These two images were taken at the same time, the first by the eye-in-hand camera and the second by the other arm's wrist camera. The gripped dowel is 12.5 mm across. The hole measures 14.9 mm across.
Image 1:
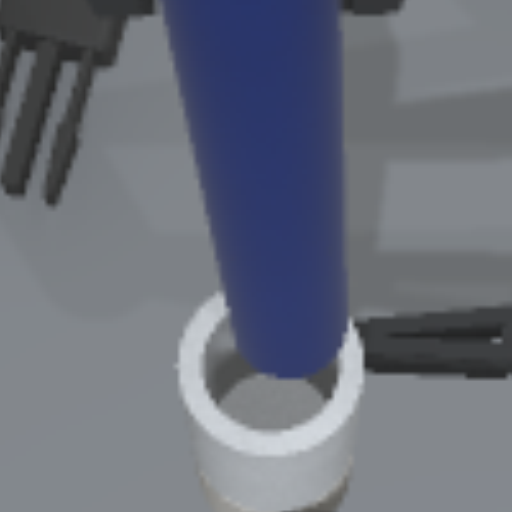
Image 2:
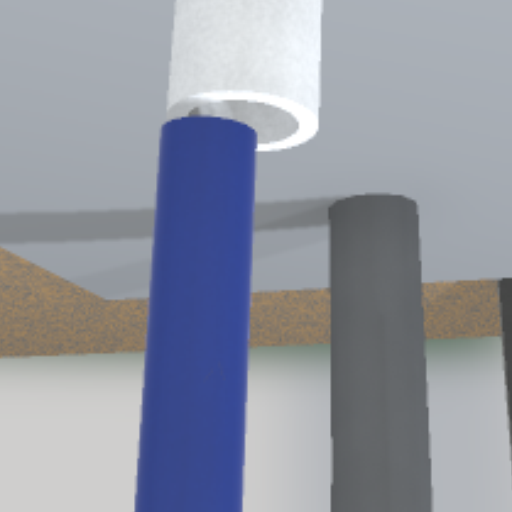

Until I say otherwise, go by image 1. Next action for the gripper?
Tilt the gripped dowel's back end 2° to the right, pivoting on its tip. Move the gripped dowel 2 mm to the left and 4 mm toward the viewer. Then slide it straight in.
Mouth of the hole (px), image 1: (271, 365)
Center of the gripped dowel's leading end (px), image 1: (289, 323)
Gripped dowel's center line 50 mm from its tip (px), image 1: (264, 114)
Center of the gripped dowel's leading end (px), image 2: (209, 133)
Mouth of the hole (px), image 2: (242, 123)
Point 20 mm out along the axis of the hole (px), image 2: (235, 270)
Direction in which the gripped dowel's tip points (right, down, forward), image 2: [0.02, -0.97, 0.25]
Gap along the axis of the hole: 2 mm
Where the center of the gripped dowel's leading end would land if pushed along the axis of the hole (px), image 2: (210, 117)
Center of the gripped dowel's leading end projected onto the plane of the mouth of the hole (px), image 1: (289, 330)

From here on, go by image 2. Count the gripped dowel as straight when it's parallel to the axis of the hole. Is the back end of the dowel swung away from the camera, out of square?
Yes

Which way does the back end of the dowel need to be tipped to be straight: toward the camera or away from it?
The back end needs to be tipped toward the camera.
